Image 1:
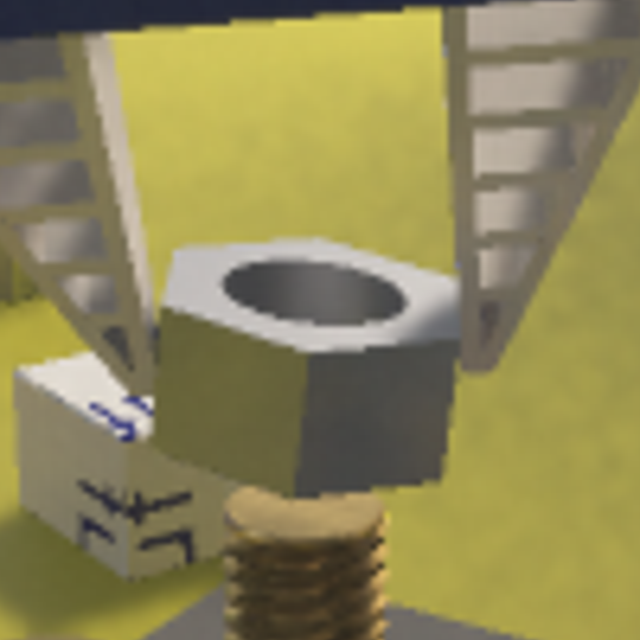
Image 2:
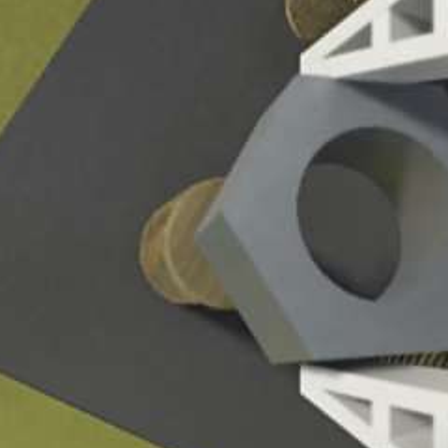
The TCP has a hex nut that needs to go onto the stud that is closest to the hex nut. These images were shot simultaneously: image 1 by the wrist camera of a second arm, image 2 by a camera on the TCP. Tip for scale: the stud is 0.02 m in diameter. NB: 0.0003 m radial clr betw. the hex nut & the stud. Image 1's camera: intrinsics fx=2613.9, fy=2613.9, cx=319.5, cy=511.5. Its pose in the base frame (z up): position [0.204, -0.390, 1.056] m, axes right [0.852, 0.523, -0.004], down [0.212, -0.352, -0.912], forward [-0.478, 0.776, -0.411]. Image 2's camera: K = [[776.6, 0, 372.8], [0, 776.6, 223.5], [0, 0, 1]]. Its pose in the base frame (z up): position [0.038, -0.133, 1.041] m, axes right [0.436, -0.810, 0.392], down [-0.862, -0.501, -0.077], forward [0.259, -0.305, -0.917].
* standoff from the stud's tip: 13.3 mm
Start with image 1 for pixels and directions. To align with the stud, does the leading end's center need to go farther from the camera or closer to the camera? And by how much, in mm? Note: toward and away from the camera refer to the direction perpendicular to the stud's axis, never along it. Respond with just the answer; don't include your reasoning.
10.3 mm farther
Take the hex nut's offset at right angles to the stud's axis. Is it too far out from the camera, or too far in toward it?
Too far in toward the camera, 10.3 mm.
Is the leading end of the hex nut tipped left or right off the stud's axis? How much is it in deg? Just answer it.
6 degrees left
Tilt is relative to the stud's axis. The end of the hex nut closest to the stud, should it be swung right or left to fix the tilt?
It should be swung right.
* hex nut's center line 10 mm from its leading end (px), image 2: (360, 224)
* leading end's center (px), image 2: (332, 238)
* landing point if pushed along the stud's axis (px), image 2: (301, 243)
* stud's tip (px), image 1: (304, 505)
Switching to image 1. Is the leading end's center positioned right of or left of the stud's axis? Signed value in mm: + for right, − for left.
-0.6
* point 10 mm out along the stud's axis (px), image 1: (303, 426)
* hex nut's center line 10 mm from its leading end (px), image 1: (307, 351)
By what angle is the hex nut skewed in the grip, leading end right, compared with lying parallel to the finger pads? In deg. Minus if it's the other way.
-11
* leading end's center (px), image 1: (298, 434)
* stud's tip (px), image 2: (233, 242)
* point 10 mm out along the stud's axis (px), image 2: (250, 238)
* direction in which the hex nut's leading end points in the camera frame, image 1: [-0.11, 0.90, 0.41]
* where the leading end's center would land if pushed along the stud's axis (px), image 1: (299, 542)
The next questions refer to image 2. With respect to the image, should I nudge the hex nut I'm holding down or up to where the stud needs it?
up
